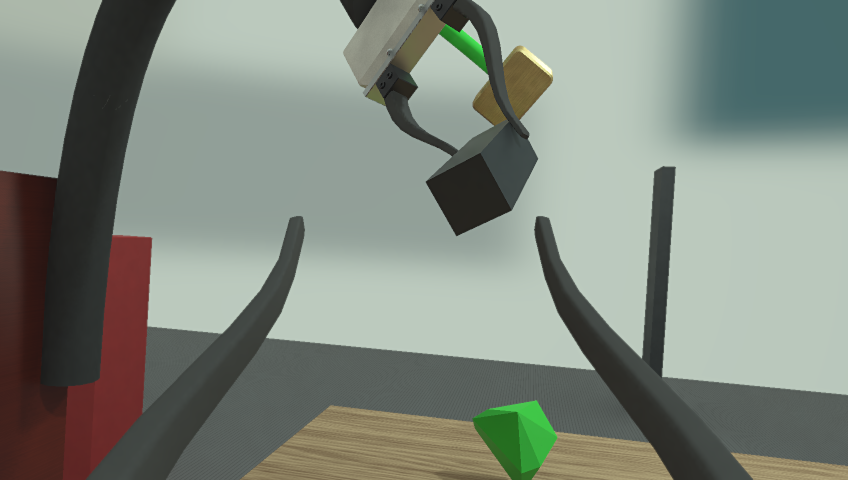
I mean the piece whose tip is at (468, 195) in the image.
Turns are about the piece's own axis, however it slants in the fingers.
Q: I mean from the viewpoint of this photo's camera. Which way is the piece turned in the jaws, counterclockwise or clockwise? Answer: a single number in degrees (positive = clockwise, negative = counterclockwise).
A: +21
